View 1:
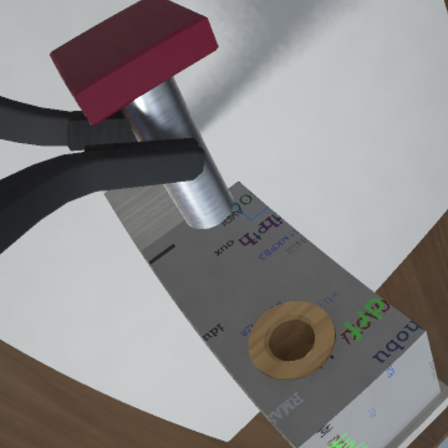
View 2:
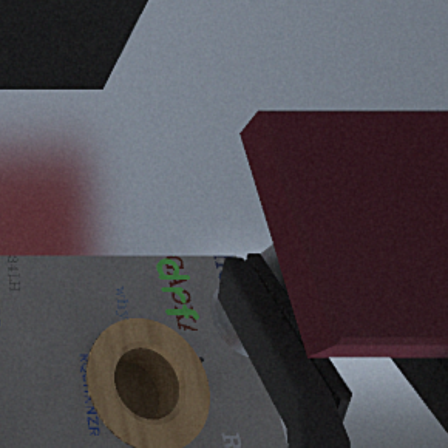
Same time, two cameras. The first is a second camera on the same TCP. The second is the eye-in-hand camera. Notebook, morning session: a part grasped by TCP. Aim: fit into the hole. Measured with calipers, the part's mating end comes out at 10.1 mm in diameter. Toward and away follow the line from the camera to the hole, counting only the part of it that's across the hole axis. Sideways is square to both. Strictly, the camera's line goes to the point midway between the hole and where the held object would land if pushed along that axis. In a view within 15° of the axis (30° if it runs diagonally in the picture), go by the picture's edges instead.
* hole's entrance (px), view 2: [148, 381]
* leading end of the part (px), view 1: [209, 208]
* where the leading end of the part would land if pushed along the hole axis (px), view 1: [290, 338]
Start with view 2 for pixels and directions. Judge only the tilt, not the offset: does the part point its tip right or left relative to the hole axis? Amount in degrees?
0 deg
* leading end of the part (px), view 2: [249, 317]
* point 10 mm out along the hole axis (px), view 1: [277, 319]
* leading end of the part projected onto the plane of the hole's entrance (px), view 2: [148, 381]
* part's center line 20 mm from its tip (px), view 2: [319, 273]
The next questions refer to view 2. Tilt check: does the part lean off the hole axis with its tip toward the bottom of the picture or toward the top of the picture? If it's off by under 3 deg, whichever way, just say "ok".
ok
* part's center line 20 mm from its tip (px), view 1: [164, 127]
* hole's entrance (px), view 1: [290, 338]
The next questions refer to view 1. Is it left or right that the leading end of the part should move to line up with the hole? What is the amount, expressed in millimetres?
0.0 mm
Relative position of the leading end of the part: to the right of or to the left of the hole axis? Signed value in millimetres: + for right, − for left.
0.0
